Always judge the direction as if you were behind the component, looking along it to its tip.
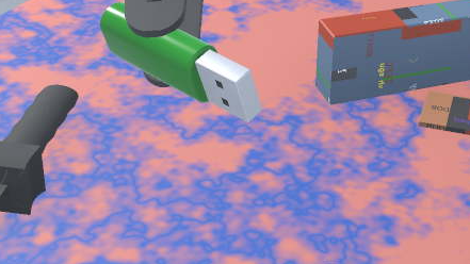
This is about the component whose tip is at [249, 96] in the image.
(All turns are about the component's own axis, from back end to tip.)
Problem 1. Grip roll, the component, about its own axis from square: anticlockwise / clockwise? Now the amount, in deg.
anticlockwise, 3°

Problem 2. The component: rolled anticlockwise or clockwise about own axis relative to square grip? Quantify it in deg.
anticlockwise, 3°
